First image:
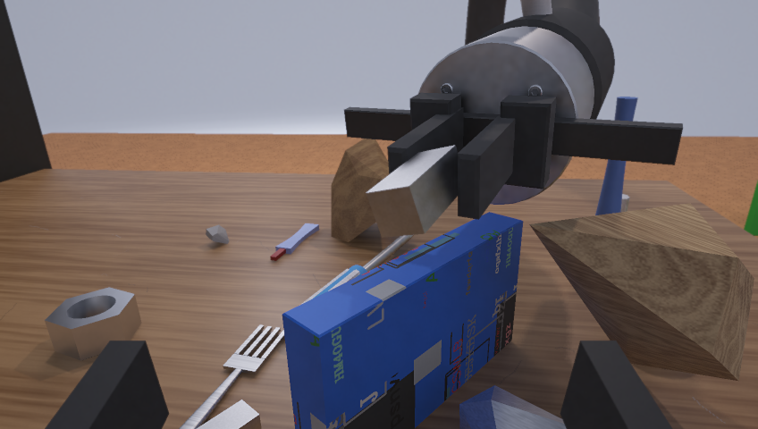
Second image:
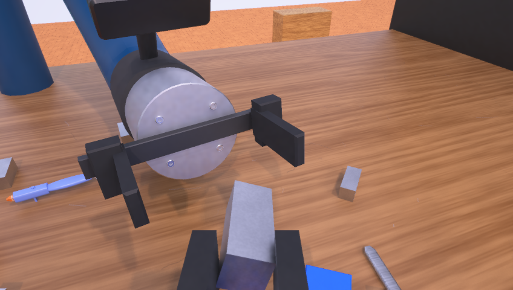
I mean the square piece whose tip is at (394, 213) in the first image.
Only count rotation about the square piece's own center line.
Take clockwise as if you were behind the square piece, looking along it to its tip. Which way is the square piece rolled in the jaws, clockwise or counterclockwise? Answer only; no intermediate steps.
clockwise
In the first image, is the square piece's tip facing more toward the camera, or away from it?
toward
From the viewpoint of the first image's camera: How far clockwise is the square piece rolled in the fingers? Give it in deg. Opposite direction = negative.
-16
